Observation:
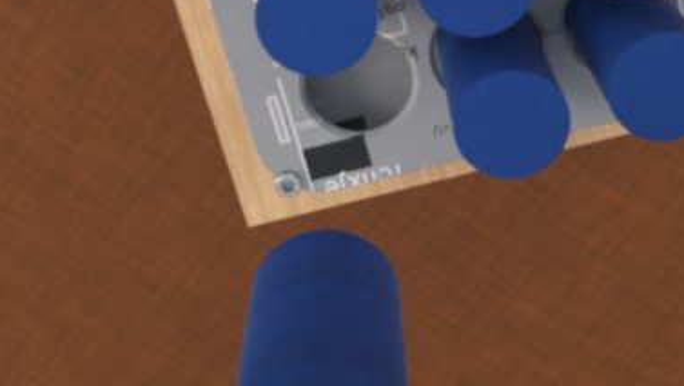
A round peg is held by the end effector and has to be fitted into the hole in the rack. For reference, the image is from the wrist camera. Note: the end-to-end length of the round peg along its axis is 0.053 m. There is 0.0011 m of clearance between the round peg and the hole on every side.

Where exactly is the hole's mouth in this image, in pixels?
(359, 83)

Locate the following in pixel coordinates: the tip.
(325, 297)

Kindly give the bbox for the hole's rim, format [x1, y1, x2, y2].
[304, 33, 413, 133]

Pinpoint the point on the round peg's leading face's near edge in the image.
(327, 229)

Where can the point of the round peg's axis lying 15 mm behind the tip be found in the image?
(323, 351)

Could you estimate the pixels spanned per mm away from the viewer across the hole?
3.8

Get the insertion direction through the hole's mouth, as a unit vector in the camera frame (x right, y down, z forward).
[-0.05, -0.27, 0.96]

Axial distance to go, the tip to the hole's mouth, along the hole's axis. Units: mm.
88.3 mm

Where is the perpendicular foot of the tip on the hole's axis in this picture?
(357, 296)

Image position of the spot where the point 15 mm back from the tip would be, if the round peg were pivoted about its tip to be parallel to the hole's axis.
(322, 356)

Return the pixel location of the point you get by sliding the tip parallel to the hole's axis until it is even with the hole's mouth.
(337, 84)

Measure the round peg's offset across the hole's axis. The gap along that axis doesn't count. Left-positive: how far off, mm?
5.1 mm

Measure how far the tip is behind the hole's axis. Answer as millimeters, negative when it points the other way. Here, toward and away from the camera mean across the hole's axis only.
0.3
